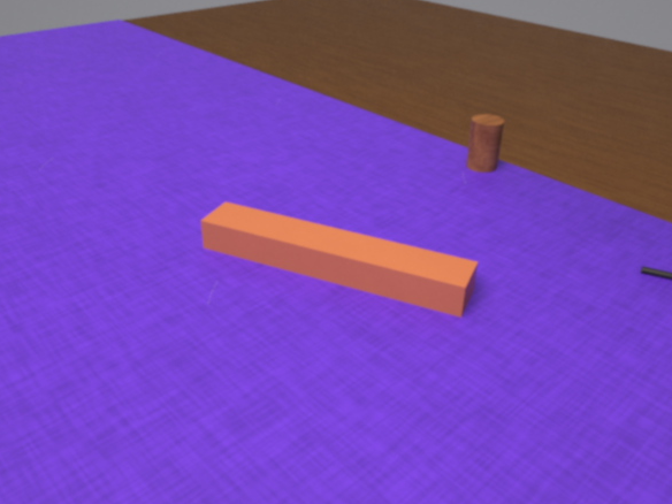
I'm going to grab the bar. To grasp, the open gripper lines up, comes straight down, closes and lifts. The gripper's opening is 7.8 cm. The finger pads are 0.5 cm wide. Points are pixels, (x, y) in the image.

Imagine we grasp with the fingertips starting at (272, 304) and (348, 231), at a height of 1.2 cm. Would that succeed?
Yes
